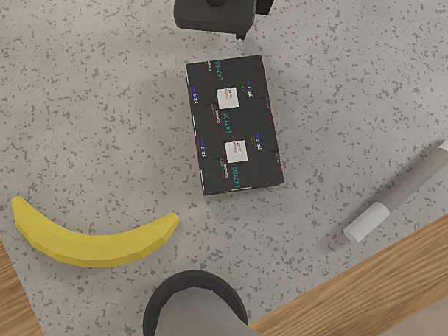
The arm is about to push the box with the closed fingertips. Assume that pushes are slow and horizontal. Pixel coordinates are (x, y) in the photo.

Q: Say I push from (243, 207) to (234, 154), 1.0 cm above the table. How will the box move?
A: It slides along with almost no turn.
